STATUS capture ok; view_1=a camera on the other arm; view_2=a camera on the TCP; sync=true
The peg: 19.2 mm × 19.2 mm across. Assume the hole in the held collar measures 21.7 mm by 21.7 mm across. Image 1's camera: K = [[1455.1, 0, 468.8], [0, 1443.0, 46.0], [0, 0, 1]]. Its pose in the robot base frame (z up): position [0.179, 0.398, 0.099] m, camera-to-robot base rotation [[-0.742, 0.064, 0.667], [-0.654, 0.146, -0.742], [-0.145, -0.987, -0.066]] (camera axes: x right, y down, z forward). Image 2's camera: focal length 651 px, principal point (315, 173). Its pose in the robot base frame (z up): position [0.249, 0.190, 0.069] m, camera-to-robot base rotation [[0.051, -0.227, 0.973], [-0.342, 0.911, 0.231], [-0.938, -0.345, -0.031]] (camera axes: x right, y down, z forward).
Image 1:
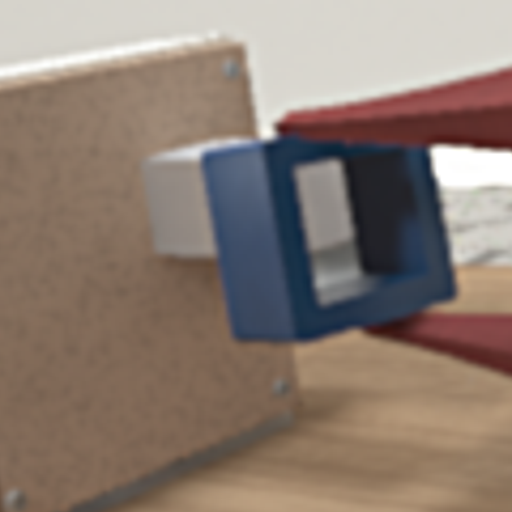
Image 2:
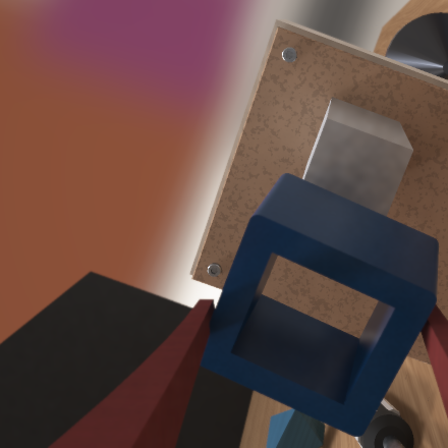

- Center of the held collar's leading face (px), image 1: (297, 227)
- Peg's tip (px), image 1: (315, 197)
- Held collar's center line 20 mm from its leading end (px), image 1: (362, 223)
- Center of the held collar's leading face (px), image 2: (330, 273)
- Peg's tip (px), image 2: (353, 176)
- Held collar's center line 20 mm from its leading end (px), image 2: (309, 330)
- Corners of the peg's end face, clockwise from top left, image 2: (326, 118), (413, 150), (379, 232), (295, 201)
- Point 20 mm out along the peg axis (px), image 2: (354, 202)
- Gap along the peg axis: 14 mm
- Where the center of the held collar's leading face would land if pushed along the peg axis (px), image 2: (331, 249)
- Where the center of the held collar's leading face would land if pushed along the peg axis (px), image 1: (246, 226)
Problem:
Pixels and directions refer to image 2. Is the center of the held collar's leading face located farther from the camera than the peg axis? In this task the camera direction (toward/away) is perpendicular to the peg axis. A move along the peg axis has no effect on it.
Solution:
Yes
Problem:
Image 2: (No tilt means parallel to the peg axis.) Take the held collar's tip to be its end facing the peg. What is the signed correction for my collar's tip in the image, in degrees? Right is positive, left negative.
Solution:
-7.9°
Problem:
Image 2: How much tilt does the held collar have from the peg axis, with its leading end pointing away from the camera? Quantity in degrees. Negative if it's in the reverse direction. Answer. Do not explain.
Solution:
-6.7
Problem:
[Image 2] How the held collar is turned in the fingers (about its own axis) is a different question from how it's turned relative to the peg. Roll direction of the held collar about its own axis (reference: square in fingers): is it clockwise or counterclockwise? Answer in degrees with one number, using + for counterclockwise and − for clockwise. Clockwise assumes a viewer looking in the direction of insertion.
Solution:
-21.6
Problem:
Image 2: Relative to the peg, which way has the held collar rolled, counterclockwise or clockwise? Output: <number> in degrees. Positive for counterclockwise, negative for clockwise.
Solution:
-2.3
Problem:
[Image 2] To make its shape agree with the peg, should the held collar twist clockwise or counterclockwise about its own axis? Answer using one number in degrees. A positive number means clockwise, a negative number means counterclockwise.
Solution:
-2.3
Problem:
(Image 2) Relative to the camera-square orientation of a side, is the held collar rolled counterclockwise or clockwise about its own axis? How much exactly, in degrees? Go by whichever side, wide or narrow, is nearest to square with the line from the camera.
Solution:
Clockwise, 4.4°
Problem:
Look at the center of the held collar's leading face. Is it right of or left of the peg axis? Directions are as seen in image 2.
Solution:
Left
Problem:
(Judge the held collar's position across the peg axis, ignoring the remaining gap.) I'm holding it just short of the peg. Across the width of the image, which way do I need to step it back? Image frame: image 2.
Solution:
To the right.
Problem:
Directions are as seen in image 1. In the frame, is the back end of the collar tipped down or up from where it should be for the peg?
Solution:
up
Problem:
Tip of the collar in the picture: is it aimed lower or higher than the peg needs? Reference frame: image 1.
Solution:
lower
